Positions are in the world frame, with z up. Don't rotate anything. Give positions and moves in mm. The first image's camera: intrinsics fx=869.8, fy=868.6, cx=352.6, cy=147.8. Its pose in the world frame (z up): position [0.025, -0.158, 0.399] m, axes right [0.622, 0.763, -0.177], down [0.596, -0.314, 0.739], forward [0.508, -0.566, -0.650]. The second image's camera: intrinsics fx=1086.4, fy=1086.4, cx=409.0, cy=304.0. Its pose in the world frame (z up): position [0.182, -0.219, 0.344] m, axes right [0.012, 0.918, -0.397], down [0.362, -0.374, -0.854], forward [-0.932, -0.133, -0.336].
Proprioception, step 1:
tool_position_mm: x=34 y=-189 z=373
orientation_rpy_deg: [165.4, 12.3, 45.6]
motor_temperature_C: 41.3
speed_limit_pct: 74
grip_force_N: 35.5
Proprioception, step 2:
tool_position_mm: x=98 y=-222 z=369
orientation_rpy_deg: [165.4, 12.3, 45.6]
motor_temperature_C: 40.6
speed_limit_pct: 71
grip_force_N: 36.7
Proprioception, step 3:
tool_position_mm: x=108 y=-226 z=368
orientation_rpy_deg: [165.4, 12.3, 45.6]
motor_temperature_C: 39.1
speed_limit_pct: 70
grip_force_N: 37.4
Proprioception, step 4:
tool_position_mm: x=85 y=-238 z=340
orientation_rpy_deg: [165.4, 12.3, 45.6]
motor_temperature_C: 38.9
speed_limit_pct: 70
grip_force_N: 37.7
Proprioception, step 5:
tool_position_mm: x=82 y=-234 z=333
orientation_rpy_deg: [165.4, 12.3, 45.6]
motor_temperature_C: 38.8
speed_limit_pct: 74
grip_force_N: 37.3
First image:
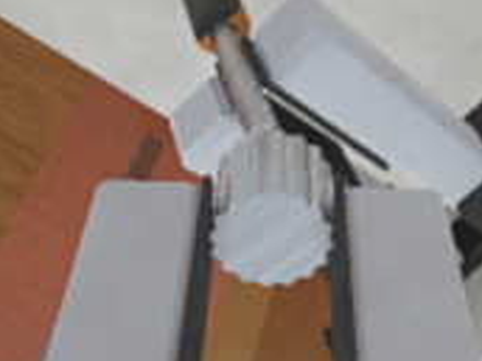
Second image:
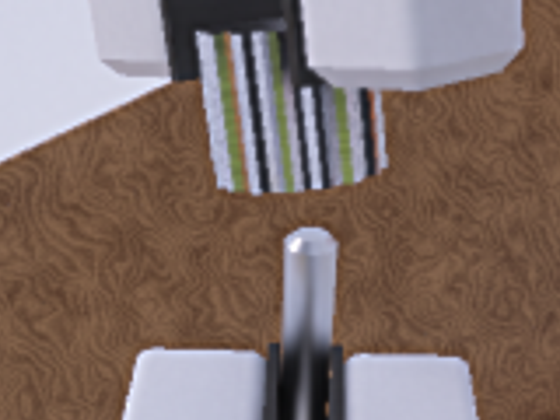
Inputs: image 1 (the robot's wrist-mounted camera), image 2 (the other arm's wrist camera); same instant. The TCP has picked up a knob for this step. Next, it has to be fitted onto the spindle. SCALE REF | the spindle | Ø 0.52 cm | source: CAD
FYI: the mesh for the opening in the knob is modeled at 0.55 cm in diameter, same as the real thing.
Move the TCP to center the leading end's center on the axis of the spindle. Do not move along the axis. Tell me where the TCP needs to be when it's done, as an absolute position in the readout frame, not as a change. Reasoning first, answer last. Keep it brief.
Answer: Now at x=82 y=-234 z=333
Move by x=-1 y=1 z=0
x: 82 - 1 = 81
y: -234 + 1 = -233
z: 333 + 0 = 333
So: x=81 y=-233 z=333

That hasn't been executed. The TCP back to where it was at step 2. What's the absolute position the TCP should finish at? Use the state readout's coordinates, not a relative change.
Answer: x=98 y=-222 z=369

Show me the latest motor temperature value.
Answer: 38.8 C
